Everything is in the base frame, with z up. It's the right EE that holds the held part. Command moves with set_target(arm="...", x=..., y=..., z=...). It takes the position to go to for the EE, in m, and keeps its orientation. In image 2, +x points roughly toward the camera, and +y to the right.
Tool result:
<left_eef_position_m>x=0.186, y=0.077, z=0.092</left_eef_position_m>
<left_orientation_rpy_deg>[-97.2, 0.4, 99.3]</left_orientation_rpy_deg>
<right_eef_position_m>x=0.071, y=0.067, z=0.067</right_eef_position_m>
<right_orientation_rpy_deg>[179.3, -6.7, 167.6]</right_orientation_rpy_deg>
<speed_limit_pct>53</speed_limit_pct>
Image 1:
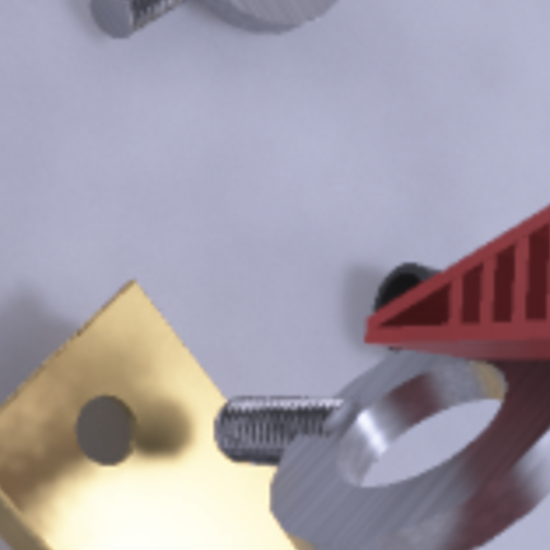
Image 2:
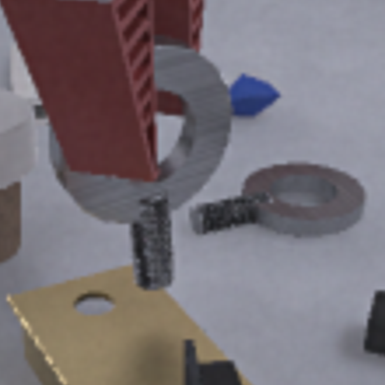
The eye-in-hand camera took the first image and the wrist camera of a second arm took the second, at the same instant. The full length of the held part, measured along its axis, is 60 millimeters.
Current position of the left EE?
x=0.186, y=0.077, z=0.092
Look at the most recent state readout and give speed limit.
53%
